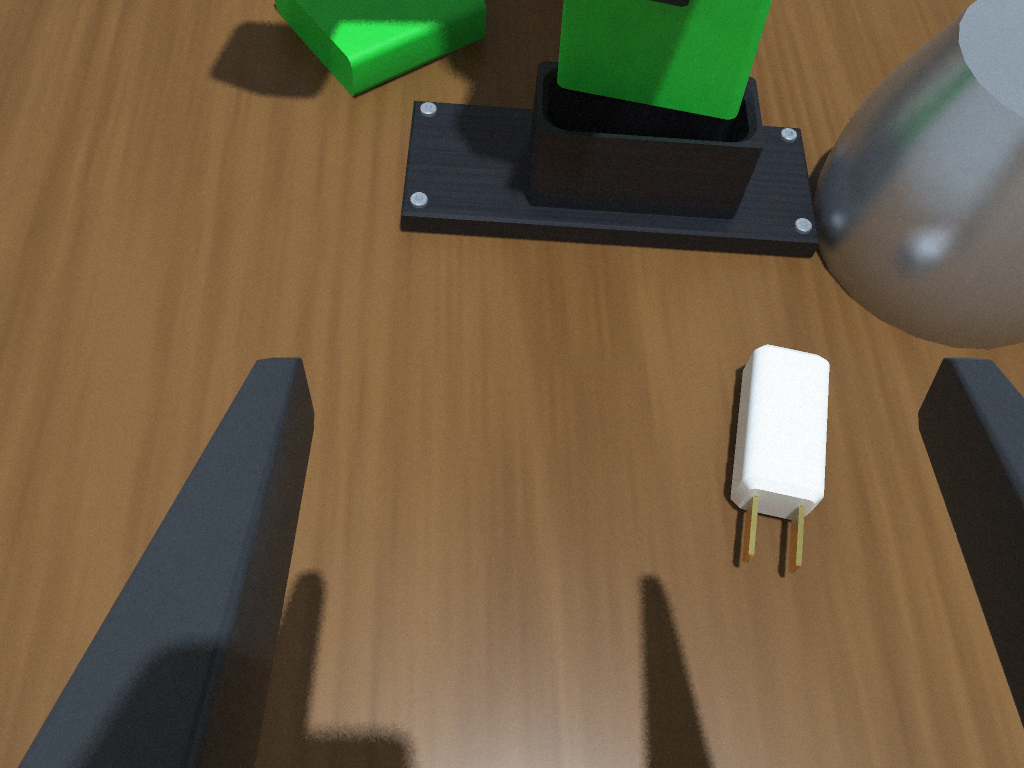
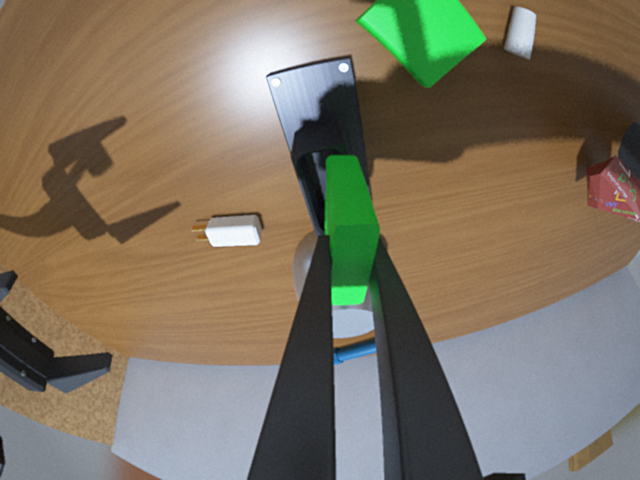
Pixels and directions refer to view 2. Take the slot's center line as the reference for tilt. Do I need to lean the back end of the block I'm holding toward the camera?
No.
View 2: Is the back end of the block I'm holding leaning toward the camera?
Yes.
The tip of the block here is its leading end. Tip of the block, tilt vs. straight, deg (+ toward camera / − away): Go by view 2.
-2°
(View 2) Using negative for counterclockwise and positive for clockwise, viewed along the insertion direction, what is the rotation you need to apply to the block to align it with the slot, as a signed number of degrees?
-12°
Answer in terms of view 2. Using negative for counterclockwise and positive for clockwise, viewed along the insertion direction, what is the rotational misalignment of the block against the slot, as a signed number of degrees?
+12°
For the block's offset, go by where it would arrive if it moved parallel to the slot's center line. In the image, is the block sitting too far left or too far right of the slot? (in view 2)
Right
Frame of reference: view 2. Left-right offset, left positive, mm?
-6.7 mm
